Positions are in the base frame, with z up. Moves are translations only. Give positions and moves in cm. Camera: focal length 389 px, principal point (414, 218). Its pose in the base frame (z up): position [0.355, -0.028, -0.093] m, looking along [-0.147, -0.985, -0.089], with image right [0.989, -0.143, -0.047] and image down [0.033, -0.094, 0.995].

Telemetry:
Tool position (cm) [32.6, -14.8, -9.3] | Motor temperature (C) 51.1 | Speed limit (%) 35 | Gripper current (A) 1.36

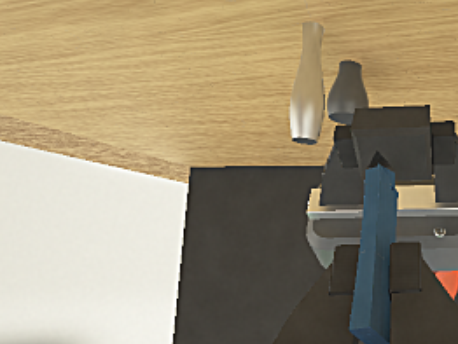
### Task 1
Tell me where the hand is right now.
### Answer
[32.6, -14.8, -9.3]

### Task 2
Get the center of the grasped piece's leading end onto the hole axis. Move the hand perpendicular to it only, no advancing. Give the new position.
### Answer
[32.4, -14.7, -9.3]
